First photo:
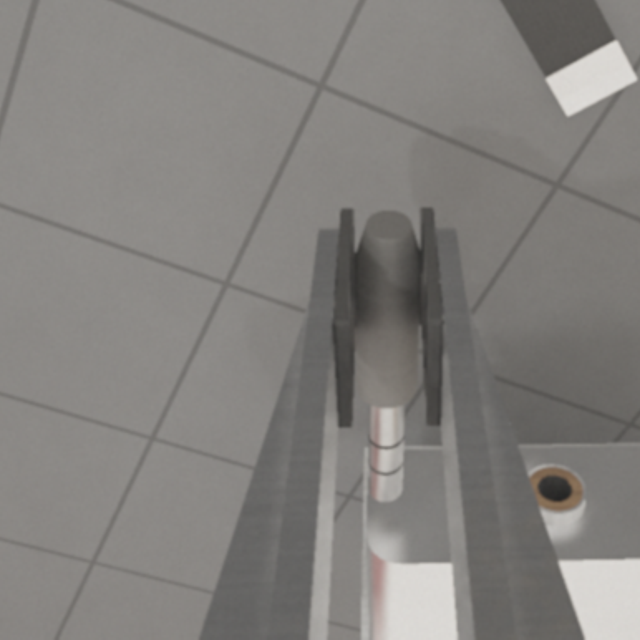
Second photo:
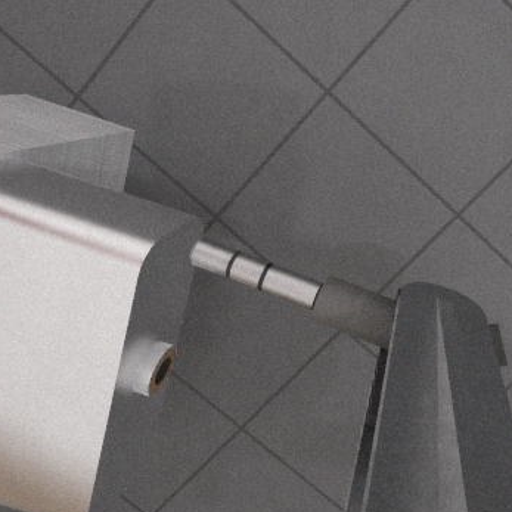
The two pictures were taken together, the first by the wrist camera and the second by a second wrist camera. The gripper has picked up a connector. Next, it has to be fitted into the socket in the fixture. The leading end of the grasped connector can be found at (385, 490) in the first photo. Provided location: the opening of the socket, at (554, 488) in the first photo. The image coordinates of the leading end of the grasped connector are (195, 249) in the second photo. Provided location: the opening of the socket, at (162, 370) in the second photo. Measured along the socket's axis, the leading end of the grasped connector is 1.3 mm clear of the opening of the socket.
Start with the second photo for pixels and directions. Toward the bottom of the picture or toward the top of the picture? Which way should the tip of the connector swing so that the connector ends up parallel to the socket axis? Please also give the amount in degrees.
3° down
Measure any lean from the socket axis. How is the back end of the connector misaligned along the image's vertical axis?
Tilted down
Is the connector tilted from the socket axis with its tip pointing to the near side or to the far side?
far side
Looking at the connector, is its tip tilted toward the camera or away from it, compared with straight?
away
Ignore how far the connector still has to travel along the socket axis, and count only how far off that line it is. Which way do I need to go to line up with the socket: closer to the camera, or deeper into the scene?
Deeper into the scene.
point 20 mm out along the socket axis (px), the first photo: (565, 414)
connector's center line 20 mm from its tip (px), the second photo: (279, 281)
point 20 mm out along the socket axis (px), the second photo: (244, 396)
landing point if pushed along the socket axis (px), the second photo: (190, 247)
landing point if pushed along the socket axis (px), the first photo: (385, 495)
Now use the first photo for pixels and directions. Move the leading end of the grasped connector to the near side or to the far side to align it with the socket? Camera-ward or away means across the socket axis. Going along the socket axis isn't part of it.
far side
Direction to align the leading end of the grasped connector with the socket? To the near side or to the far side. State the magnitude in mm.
5.2 mm to the far side
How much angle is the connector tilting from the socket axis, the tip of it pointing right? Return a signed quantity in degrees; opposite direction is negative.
-1
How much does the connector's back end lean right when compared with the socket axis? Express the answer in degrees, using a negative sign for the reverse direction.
1
